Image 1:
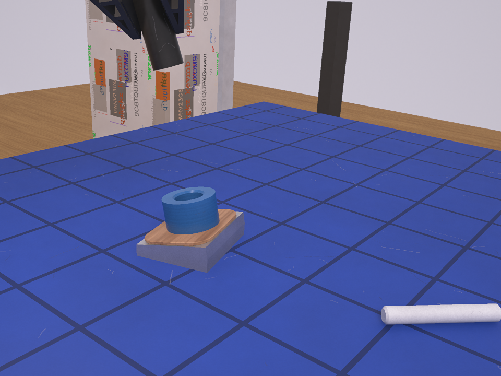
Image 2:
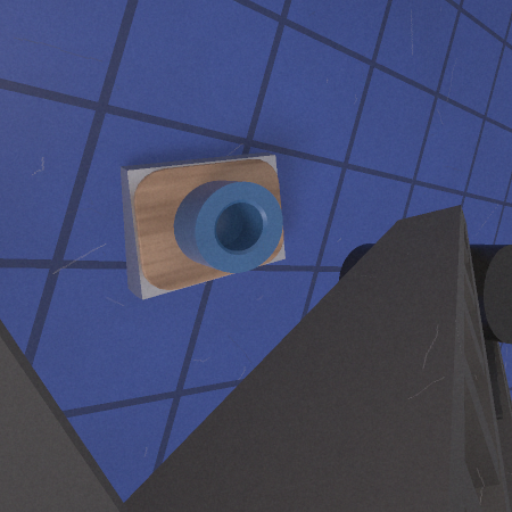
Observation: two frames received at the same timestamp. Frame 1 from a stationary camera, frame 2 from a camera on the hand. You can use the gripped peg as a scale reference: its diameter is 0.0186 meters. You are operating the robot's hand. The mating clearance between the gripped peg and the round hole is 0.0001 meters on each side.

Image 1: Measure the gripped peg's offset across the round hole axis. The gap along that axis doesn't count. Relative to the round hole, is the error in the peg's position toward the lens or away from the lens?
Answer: Toward the lens

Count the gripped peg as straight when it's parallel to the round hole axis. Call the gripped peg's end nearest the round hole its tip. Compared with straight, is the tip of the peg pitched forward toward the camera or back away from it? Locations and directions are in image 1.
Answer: The tip is pitched forward toward the camera.

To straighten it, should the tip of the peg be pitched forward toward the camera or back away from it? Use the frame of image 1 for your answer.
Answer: The tip should be pitched back away from the camera.

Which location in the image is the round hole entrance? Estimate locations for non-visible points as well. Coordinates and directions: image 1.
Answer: (188, 195)

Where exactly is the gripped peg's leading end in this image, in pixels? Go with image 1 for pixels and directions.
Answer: (168, 66)

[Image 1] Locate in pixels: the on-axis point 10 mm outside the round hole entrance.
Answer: (186, 180)

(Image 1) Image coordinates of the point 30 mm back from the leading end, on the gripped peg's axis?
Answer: (153, 15)

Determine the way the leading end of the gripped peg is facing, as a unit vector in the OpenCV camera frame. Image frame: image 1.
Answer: [0.24, 0.93, 0.27]

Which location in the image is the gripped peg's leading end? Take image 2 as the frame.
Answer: (368, 279)

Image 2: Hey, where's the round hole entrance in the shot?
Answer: (242, 227)

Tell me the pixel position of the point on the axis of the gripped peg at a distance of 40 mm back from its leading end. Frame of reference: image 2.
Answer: (490, 290)

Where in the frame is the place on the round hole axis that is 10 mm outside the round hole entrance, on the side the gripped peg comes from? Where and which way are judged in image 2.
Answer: (255, 229)

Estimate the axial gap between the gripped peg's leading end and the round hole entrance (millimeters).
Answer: 82.2 mm

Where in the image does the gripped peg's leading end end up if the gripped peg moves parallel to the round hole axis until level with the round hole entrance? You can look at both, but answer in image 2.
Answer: (225, 243)

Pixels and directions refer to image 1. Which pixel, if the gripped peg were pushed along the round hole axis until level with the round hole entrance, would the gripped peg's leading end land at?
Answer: (190, 198)

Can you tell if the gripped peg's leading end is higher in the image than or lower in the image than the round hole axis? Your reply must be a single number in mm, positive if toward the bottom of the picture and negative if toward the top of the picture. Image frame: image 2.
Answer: 7.3

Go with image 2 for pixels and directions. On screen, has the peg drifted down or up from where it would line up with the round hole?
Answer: Down

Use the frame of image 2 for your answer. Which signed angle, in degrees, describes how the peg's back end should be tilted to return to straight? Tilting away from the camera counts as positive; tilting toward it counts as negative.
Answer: +5°

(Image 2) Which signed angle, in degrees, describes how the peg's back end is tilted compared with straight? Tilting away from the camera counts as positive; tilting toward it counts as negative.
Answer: -5°
